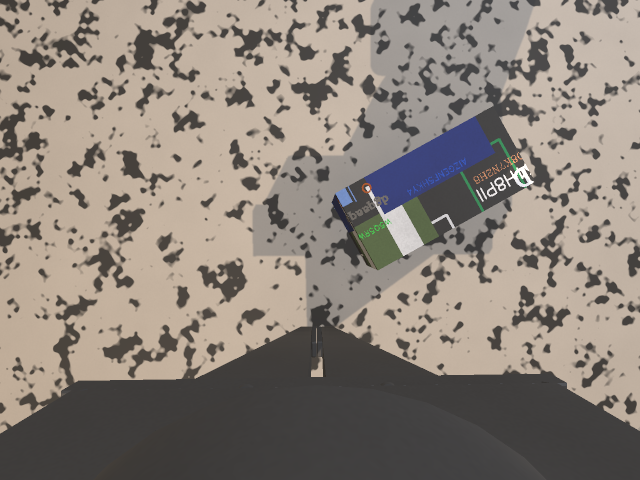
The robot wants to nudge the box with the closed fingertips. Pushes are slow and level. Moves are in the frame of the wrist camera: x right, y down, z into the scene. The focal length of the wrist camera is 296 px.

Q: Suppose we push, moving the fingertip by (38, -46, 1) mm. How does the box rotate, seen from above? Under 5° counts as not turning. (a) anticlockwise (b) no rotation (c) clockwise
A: b
